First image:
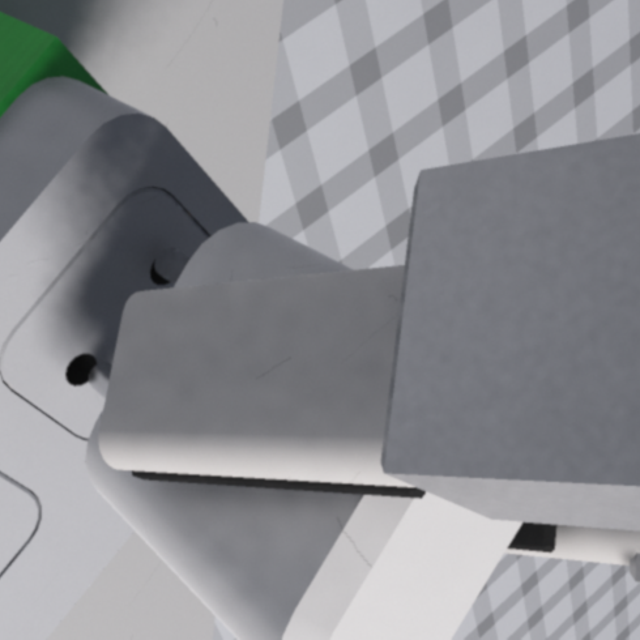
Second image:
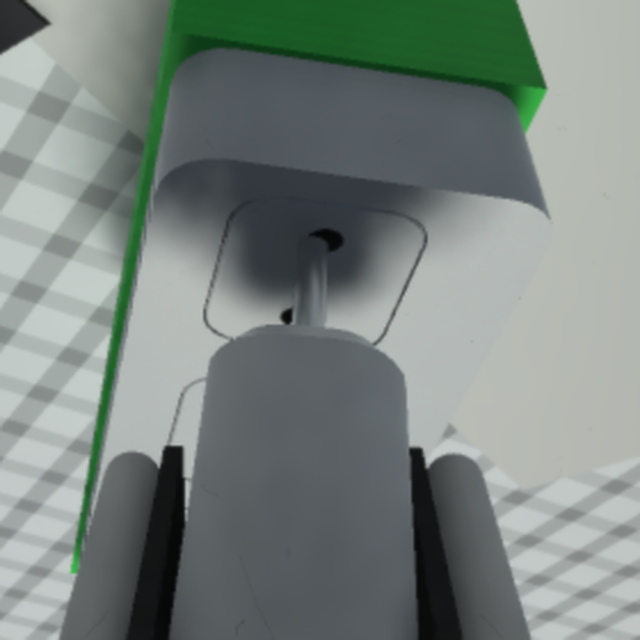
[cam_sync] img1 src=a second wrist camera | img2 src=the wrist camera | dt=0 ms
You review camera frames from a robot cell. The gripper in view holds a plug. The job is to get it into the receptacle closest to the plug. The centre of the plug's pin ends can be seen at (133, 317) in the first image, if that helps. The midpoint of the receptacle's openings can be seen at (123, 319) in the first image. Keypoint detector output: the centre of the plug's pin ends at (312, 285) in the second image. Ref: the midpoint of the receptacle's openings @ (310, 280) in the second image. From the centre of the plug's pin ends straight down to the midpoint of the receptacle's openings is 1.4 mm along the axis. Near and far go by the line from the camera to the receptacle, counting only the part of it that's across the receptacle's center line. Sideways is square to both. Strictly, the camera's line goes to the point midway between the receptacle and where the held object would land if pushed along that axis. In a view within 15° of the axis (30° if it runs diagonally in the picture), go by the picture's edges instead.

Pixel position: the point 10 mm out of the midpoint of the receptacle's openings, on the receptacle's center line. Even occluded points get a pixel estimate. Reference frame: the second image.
(312, 349)

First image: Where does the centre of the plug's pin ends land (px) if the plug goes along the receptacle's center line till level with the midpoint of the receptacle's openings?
(127, 313)

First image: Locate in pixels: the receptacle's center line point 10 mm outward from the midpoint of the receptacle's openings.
(161, 348)

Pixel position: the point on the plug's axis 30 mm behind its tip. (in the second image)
(300, 531)

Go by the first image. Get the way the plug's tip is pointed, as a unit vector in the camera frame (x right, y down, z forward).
[-0.51, -0.35, 0.79]

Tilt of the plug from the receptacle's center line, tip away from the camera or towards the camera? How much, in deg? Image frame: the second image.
Away, 1.1 degrees

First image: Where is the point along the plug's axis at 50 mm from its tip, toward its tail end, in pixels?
(362, 488)

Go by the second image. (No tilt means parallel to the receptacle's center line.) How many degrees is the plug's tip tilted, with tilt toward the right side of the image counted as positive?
4.2°

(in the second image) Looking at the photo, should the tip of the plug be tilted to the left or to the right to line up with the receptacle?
To the left.

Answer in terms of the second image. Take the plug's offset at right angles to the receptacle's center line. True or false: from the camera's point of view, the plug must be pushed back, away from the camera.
True

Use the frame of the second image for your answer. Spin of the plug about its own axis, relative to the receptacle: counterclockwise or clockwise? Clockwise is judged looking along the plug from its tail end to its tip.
Counterclockwise

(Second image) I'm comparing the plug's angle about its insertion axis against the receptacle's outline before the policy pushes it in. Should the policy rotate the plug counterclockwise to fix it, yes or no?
No.

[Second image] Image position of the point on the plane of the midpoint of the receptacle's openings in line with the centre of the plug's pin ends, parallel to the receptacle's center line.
(312, 276)

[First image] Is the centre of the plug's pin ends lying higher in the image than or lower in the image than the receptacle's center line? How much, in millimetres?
Higher, 1.0 mm

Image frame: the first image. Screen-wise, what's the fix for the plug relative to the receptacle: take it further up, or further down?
Take it further down on the screen.
